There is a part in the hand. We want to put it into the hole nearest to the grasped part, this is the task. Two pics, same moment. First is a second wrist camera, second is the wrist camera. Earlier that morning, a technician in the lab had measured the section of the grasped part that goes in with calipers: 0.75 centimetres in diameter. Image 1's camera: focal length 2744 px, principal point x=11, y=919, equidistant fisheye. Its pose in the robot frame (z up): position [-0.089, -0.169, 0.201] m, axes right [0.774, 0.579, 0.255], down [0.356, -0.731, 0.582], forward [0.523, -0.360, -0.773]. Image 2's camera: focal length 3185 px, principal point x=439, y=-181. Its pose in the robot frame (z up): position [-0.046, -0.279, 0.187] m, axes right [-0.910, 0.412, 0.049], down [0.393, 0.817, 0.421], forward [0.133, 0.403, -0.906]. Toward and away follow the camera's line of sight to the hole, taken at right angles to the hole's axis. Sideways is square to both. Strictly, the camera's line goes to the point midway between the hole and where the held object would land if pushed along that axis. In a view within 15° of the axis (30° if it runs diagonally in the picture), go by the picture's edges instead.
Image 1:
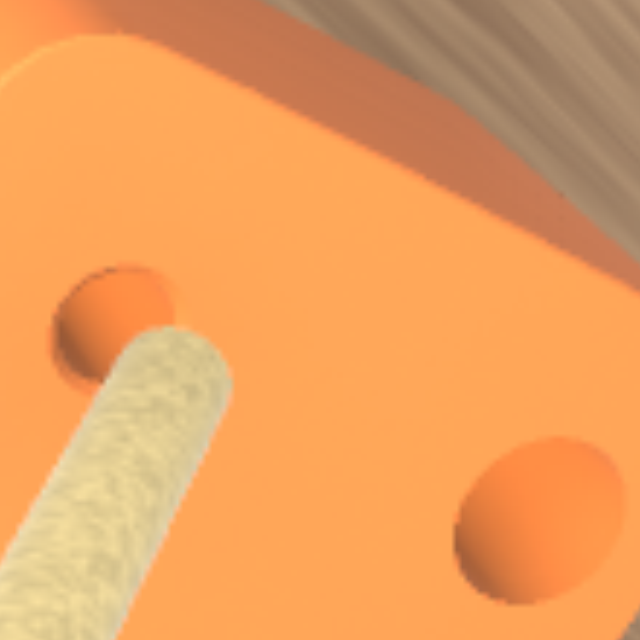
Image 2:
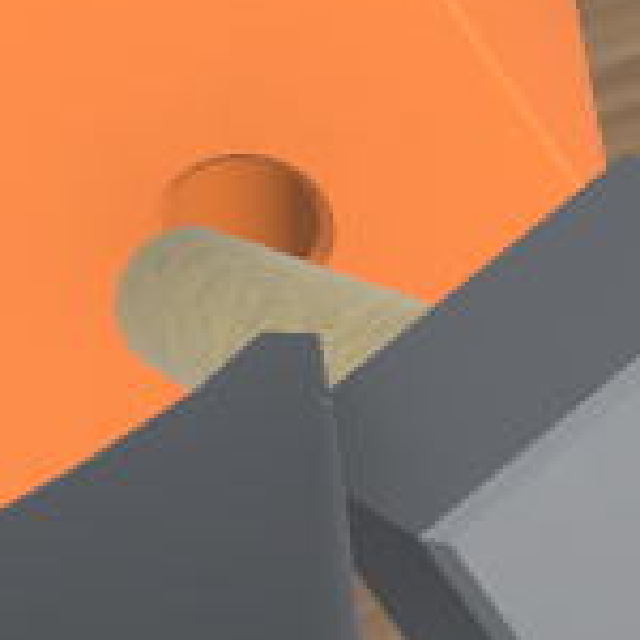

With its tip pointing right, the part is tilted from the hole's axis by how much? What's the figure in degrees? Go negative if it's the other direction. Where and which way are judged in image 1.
26
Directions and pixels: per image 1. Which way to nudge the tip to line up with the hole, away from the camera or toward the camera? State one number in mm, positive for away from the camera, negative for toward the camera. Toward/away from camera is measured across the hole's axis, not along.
-2.7
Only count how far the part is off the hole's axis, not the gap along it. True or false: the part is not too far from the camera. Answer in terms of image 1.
False
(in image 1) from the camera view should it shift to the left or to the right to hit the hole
to the left
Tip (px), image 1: x=173, y=380
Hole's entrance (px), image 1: x=120, y=332
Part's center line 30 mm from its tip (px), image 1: x=49, y=614
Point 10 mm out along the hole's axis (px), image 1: x=167, y=398
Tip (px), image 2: x=189, y=301
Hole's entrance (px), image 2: x=242, y=233
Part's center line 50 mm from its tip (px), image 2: x=483, y=436
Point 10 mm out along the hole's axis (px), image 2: x=240, y=345
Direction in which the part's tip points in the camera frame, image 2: [-0.28, 0.05, 0.96]
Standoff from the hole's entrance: 4.3 mm
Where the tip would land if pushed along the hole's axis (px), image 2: x=191, y=254
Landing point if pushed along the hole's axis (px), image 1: x=153, y=353
